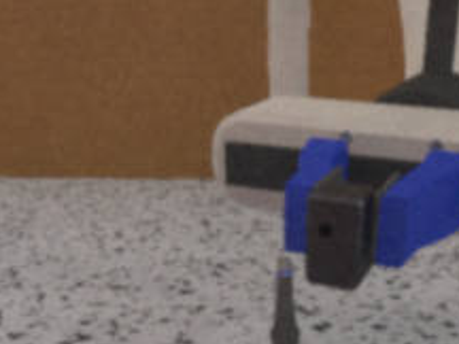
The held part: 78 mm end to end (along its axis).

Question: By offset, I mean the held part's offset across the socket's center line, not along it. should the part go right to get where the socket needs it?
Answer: yes

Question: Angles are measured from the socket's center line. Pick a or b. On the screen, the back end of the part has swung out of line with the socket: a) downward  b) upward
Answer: a

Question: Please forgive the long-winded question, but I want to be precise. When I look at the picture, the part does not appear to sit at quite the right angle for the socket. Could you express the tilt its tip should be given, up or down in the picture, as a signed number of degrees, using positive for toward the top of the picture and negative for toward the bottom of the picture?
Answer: -6°

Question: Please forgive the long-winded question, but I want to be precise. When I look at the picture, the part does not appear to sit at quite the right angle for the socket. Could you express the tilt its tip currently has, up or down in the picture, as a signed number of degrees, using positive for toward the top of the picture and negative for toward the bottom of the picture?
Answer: +6°

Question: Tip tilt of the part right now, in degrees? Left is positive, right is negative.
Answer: +21°

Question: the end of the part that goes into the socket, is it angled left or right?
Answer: left
